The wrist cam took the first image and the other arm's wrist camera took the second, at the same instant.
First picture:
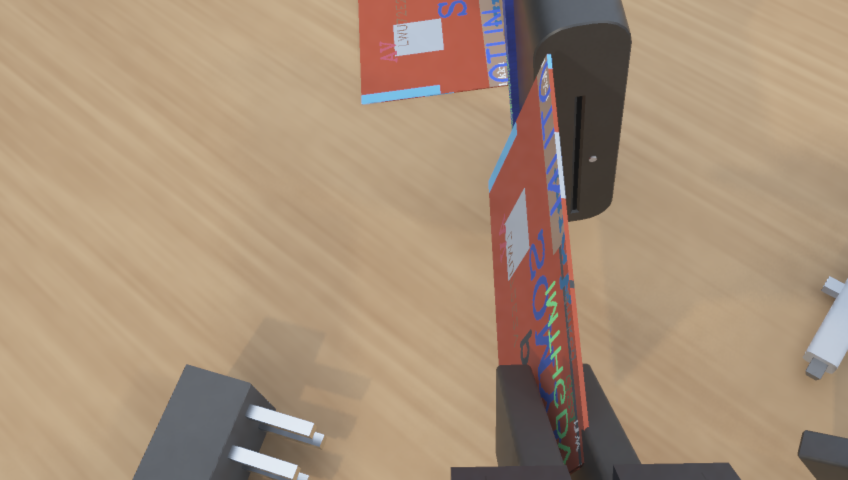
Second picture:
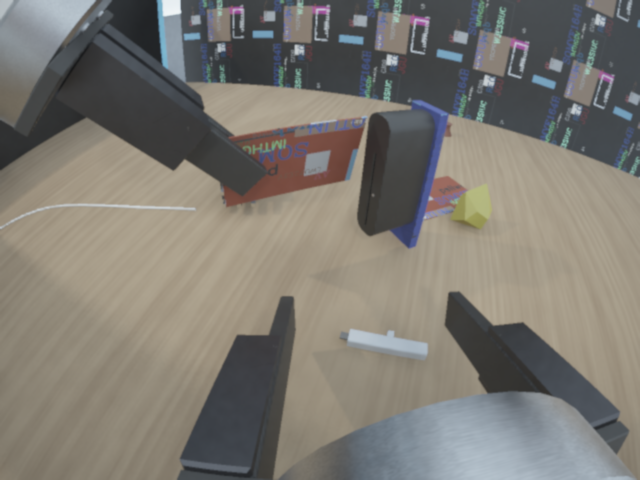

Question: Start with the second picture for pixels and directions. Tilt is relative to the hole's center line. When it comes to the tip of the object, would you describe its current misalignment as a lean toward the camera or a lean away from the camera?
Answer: Toward

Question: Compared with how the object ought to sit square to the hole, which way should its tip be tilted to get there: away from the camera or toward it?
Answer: Away from the camera

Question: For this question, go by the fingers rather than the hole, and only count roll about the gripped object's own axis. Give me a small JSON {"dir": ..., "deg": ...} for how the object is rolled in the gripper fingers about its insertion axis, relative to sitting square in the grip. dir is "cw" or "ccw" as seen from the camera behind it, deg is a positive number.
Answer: {"dir": "cw", "deg": 10}

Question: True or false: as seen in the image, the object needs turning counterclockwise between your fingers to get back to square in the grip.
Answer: True

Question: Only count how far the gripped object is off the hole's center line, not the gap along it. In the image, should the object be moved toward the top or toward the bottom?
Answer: Bottom

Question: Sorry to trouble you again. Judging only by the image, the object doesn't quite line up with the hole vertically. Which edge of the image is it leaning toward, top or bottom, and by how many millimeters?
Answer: Top, 27.5 mm

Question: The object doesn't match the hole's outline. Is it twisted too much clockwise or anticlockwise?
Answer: clockwise

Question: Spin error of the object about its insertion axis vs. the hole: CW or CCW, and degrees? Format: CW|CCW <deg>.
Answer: CW 17
